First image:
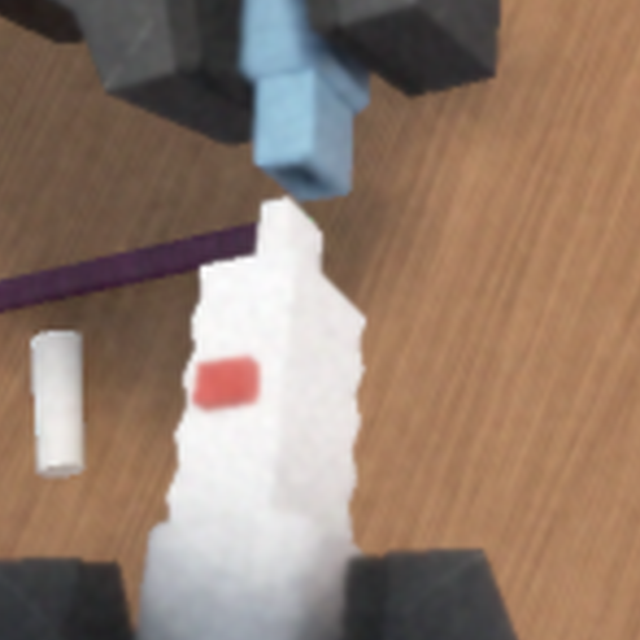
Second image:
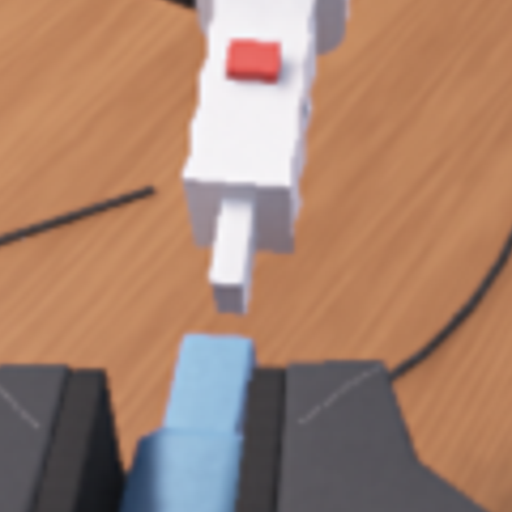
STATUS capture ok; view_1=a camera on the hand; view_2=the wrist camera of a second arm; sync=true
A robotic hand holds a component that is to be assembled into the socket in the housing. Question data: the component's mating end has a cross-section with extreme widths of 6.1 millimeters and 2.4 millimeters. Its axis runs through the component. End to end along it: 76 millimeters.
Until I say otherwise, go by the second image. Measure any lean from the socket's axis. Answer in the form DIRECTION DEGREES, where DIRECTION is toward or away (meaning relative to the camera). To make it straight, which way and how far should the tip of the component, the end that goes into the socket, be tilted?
toward 9.4
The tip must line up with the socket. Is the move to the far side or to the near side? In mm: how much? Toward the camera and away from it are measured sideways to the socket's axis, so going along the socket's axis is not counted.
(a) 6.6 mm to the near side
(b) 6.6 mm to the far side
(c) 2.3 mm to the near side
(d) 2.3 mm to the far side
d
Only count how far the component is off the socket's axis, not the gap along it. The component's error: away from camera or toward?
Toward the camera.
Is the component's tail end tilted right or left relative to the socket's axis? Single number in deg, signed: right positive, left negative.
-2.9
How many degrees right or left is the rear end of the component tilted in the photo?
2.9° left.
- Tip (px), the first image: [293, 218]
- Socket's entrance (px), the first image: [303, 181]
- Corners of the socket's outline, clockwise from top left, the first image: [272, 168], [302, 164], [333, 192], [304, 197]
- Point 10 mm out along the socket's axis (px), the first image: [300, 297]
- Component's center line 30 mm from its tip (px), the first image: [255, 599]
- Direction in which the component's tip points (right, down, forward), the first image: [0.02, -0.83, 0.56]
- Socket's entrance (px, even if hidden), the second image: [225, 365]
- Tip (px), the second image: [228, 298]
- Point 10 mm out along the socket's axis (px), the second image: [248, 253]
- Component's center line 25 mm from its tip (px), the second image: [269, 26]
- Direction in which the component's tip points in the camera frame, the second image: [-0.06, 0.80, -0.60]
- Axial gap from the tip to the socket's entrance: 4.2 mm
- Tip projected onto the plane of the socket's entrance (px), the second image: [218, 348]
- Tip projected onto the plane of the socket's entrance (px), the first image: [294, 169]
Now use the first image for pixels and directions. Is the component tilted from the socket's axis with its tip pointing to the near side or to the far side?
Far side
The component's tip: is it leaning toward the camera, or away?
away
